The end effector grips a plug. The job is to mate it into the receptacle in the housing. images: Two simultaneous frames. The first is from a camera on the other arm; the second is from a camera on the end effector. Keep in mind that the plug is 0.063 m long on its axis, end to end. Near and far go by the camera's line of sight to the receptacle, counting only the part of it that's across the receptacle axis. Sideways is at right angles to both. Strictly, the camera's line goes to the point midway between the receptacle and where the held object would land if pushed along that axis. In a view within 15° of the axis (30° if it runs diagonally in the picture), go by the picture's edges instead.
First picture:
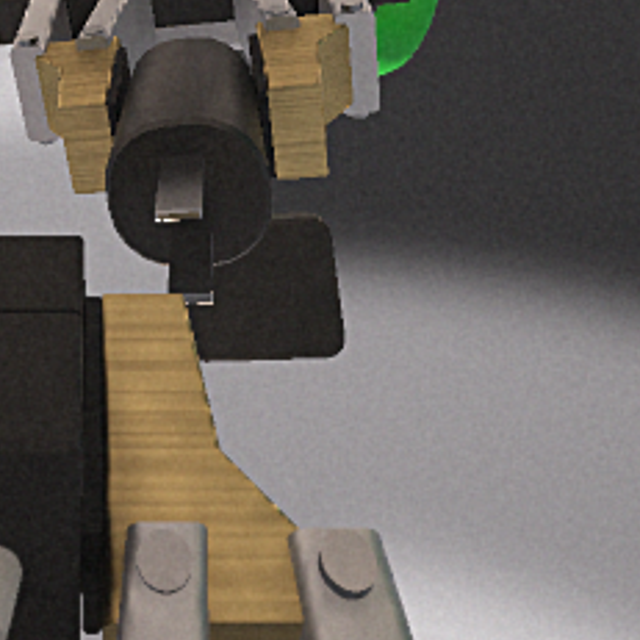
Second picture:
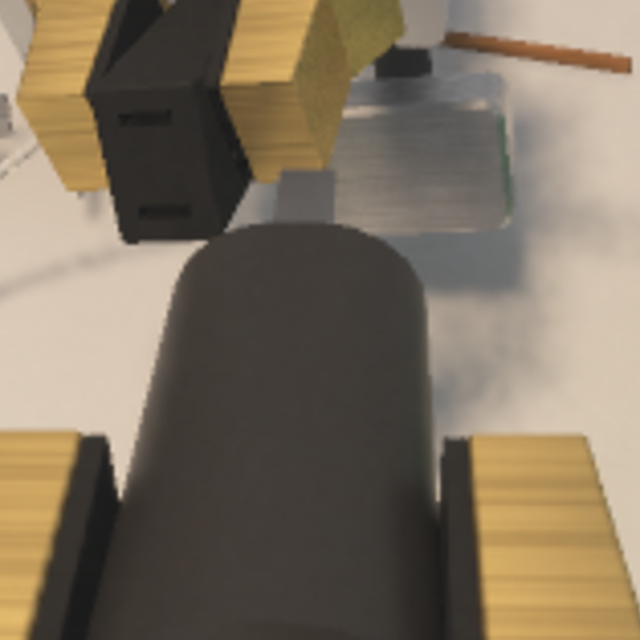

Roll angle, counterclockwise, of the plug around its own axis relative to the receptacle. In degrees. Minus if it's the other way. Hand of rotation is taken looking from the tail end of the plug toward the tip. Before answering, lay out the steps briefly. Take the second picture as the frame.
Across its tip, its midline runs from (282,218) to (337,219)
Matched to the receptacle, that would run from (283,222) to (336,216)
So it's rolled about 8° clockwise
=> -8

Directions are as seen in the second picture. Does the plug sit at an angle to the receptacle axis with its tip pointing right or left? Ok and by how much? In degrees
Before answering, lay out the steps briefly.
Tip at (309,219)
50 mm back along its center line: (274,599)
If it were straight, that would be at (177,546)
The difference has a component of 112.5 px right
At about 13.0 px/mm, that's 112.5 / 13.0 = 8.7 mm
Its tail end leans asin(8.7 / 50) = 10° that way, so its tip points left
=> left, 10°

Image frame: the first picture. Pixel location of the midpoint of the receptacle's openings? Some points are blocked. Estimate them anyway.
(32,314)

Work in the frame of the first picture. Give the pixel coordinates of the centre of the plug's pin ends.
(184,258)

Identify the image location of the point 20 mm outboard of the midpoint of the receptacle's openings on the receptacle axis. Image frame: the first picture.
(42,247)

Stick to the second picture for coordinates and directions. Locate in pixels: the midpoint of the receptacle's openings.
(155,166)

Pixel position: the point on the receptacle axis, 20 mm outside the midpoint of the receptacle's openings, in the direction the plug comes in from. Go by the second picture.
(95,252)

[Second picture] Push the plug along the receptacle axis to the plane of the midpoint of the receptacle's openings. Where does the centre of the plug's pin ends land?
(320,192)

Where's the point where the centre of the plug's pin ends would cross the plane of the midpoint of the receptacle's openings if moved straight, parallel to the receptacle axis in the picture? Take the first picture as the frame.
(190,280)

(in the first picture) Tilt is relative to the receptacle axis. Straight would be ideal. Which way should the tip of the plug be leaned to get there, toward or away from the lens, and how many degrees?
Toward the lens, 6°

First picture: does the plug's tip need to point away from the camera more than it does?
no
